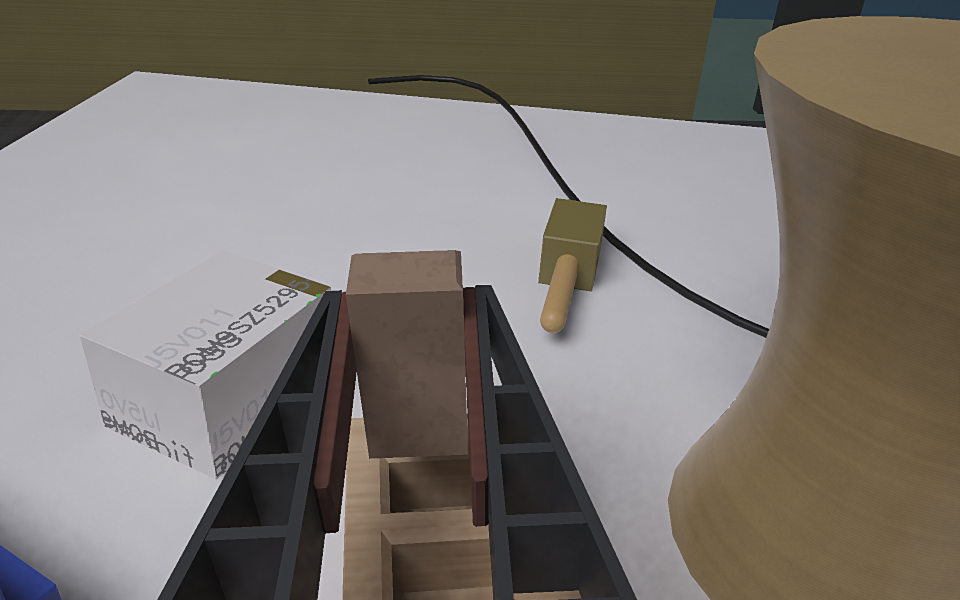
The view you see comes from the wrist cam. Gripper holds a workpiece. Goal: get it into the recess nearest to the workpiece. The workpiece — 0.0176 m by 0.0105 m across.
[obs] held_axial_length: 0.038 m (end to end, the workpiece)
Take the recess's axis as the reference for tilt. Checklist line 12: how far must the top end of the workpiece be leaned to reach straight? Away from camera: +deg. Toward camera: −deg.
5°
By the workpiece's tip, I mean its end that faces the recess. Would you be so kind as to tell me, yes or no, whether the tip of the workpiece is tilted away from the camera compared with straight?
Yes
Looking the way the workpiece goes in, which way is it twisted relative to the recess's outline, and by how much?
Clockwise, 4°
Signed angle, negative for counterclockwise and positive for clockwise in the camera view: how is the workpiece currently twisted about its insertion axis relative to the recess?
4°
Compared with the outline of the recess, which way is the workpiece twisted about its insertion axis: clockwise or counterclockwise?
It's twisted clockwise.
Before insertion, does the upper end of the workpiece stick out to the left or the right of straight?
left
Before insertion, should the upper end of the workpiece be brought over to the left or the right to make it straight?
right
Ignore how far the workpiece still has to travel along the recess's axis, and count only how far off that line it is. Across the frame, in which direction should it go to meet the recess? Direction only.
right
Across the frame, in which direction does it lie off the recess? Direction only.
left
